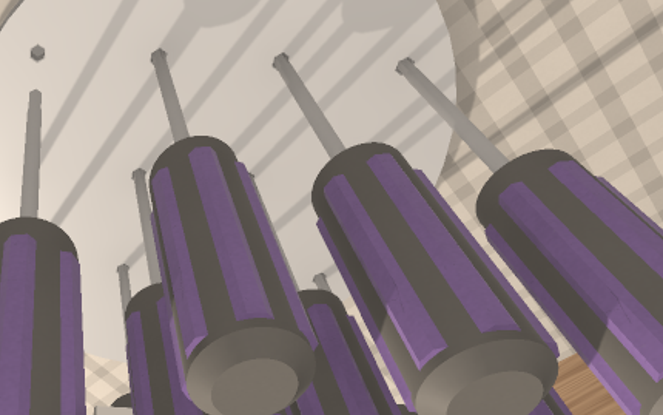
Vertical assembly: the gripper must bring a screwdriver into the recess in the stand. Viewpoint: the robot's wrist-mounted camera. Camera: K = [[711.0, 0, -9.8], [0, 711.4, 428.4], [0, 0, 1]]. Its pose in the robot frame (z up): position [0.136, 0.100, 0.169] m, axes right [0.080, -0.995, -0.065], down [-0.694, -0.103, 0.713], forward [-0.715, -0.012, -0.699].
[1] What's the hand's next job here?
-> It's lined up and straight, so slide it straight in.

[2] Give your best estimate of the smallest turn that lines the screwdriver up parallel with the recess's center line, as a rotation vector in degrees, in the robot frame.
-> [0, 0, 0]

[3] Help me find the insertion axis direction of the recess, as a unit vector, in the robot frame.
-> [0.00, 0.00, -1.00]

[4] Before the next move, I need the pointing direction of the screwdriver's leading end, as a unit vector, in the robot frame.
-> [0.00, 0.00, -1.00]

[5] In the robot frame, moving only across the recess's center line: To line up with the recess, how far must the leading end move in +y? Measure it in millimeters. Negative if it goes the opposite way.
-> 0

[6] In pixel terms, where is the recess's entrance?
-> (37, 53)

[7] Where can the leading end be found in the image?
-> (35, 95)

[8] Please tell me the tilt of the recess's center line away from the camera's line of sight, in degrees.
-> 17.7 degrees

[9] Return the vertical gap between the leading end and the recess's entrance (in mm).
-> 30 mm

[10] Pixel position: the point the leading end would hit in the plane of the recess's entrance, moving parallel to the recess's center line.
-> (37, 52)

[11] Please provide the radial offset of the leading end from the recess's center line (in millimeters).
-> 0 mm
